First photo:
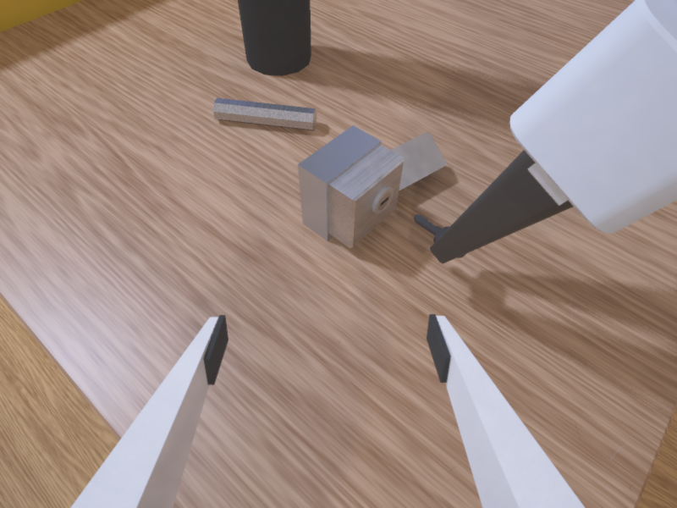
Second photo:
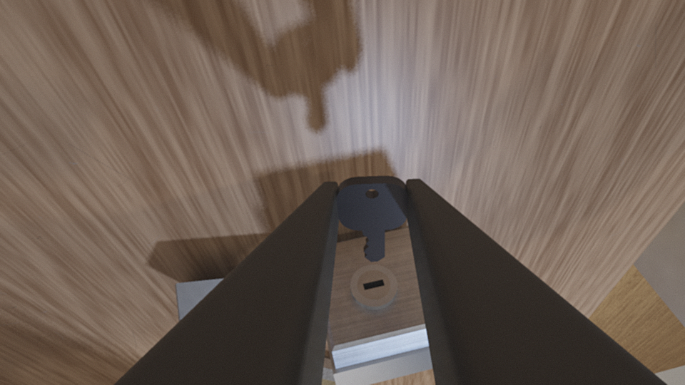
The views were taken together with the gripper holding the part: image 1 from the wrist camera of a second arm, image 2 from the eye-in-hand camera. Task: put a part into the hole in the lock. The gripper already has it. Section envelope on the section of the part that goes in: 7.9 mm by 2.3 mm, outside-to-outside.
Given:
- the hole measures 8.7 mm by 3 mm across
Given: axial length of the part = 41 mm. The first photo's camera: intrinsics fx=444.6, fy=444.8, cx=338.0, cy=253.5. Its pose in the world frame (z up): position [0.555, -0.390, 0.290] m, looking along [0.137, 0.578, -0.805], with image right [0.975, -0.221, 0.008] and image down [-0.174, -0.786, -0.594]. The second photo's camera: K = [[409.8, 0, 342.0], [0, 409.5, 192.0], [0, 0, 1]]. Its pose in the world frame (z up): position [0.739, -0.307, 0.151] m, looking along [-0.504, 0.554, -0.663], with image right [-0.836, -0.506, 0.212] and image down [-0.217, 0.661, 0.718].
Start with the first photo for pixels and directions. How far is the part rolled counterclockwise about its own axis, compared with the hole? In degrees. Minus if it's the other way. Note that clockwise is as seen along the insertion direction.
-14
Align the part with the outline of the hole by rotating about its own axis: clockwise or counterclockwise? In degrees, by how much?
Counterclockwise, 14°
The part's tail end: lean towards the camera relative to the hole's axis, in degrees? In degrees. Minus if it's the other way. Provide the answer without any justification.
-2
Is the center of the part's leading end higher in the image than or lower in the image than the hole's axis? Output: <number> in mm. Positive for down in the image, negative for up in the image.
-2
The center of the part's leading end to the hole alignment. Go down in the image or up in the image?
Down
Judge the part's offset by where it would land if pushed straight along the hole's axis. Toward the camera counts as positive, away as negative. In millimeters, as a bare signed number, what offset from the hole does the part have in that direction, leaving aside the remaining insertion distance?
2
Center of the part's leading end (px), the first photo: (415, 216)
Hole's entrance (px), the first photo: (384, 201)
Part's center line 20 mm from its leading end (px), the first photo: (440, 233)
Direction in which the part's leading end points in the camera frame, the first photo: [-0.74, -0.57, 0.36]
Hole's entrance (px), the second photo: (373, 284)
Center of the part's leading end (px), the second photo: (374, 259)
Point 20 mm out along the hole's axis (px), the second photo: (373, 258)
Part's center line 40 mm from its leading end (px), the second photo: (371, 182)
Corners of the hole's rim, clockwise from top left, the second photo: (362, 283), (382, 279), (384, 285), (364, 290)
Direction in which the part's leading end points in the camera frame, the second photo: [0.07, 0.69, 0.72]
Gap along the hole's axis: 25 mm
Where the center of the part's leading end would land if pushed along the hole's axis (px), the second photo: (374, 291)
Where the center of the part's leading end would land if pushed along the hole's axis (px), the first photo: (385, 197)
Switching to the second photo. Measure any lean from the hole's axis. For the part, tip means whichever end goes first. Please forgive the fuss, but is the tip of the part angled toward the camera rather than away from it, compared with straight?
Yes
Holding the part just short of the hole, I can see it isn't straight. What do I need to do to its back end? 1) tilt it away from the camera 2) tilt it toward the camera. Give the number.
2
